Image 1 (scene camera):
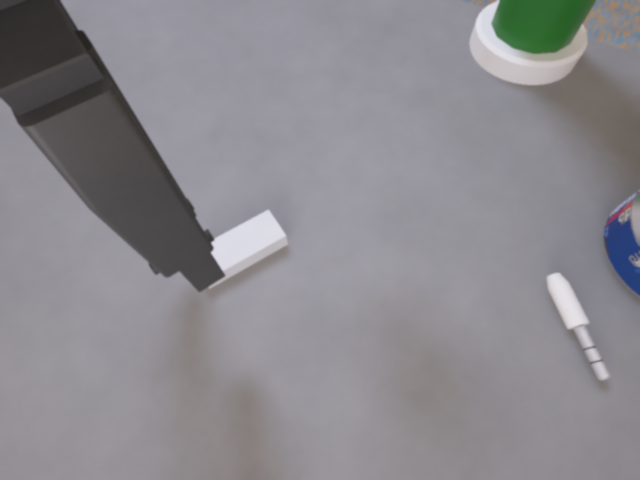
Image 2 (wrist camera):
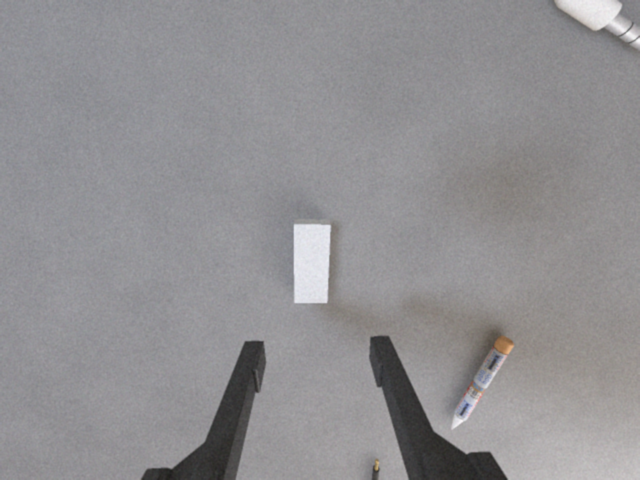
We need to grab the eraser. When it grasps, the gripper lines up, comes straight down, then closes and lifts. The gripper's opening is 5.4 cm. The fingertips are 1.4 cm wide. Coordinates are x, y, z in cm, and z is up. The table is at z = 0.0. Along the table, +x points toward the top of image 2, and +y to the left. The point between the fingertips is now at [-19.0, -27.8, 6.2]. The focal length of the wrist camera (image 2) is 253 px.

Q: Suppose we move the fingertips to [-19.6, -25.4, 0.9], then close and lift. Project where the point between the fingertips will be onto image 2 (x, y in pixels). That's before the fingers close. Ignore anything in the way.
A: [282, 301]

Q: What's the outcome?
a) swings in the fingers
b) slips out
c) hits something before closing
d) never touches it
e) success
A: c
